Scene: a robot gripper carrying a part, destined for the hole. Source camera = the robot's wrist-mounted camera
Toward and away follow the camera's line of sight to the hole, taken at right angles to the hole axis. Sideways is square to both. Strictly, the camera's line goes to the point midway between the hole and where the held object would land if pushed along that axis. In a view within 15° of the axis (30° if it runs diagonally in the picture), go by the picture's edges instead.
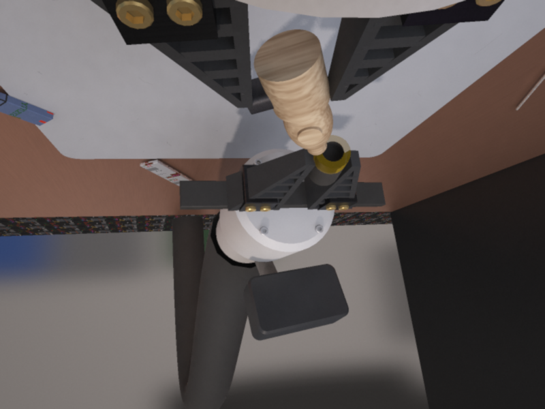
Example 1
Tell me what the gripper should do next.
Swing the part's back end 21° right, pivoting on its tip. Shift the part 6.6 mm right and 4.0 mm away from the camera. Then guide it straight in.
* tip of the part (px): (316, 147)
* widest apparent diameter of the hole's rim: 22 px
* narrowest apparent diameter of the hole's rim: 20 px
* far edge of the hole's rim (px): (336, 142)
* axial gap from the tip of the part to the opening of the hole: 6.5 mm
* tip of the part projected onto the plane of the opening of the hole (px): (314, 153)
